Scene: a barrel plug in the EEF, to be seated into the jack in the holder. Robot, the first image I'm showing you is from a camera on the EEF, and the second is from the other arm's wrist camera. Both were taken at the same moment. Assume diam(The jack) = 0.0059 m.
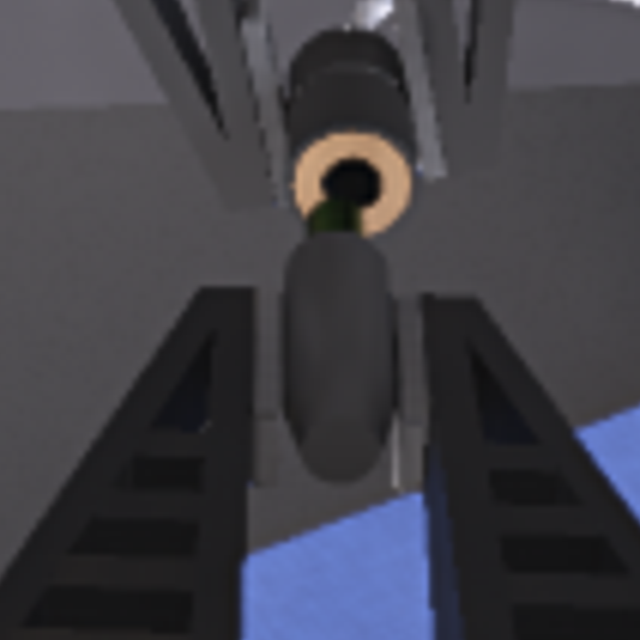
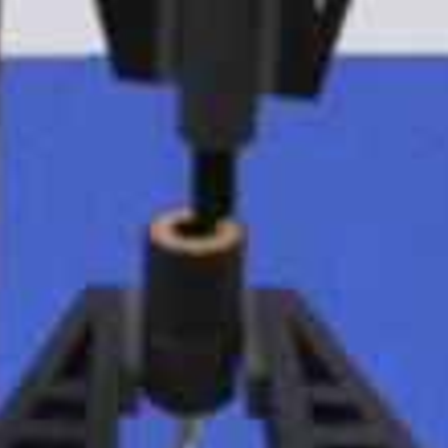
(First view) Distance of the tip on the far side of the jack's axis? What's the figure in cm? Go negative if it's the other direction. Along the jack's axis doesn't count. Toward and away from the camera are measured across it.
0.34
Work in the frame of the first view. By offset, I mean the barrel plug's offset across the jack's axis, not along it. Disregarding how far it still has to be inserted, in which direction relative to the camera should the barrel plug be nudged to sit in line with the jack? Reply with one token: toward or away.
toward
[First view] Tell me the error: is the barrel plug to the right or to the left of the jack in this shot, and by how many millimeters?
To the left, 1.7 millimeters
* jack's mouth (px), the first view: [352, 184]
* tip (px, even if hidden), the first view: [334, 218]
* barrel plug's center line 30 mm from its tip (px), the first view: [339, 394]
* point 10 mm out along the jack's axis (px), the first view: [354, 236]
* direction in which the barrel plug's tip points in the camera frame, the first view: [0.02, -0.45, 0.89]
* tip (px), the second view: [212, 217]
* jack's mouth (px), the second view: [195, 229]
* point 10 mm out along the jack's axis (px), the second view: [198, 153]
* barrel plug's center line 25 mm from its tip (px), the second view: [221, 22]
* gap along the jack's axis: 0.02 cm
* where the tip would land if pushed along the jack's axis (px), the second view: [212, 218]
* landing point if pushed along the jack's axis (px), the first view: [334, 218]
